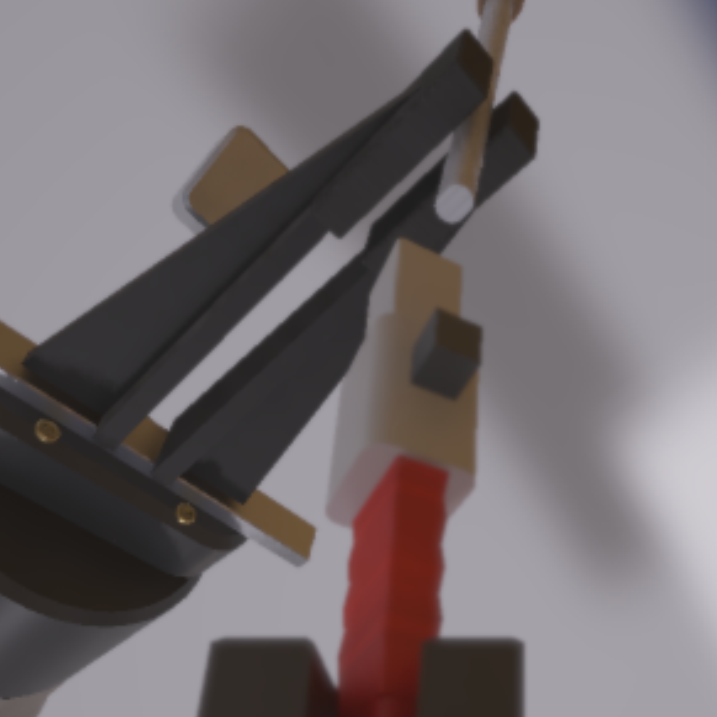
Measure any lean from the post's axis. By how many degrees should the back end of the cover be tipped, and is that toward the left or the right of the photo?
6°, toward the left.
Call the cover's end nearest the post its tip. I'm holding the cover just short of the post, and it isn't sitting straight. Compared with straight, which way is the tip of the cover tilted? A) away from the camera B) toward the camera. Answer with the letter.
B
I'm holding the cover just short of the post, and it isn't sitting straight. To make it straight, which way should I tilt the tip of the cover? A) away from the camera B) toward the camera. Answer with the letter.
A
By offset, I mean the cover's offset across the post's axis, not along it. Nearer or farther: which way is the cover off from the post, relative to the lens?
Farther
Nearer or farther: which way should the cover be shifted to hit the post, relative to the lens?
Nearer
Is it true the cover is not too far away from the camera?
No
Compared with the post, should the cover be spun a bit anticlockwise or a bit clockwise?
clockwise
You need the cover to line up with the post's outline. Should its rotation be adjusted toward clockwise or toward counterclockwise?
It should be adjusted toward clockwise.
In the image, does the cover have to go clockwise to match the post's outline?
Yes.
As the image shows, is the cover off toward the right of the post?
No
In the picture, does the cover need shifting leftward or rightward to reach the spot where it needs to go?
It needs shifting rightward.
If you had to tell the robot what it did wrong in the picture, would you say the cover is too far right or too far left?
I'd say it's too far left.
